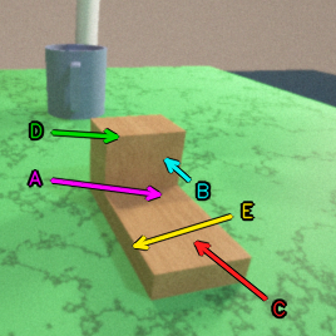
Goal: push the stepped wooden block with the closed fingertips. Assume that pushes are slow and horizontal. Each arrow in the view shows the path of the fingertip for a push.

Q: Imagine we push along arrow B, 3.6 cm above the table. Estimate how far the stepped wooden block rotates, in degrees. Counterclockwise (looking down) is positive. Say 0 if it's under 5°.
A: 25
